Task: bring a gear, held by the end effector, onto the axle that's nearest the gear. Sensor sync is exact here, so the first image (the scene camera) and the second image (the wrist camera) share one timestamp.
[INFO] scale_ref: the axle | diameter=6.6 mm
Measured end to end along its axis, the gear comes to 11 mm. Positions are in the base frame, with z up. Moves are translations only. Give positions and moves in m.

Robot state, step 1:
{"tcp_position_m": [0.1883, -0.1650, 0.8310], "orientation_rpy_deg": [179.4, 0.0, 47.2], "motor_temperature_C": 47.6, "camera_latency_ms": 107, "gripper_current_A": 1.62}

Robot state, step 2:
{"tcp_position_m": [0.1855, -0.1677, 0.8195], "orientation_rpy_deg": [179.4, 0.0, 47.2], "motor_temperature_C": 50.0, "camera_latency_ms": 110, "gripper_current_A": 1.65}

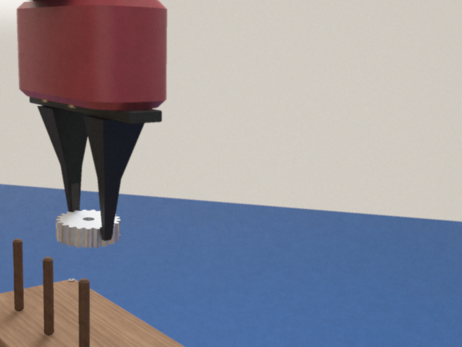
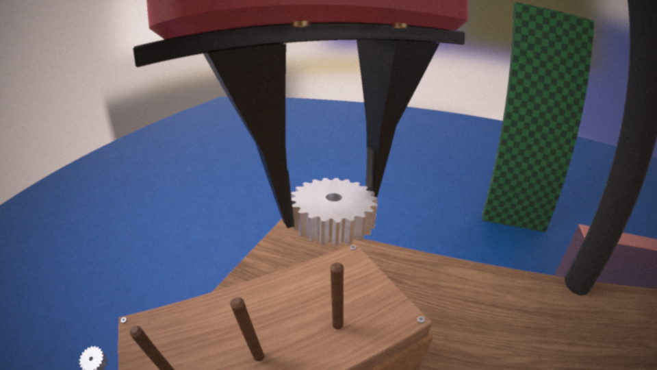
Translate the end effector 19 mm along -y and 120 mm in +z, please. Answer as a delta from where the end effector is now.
[0.0000, -0.0190, 0.1200]

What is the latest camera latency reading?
110 ms
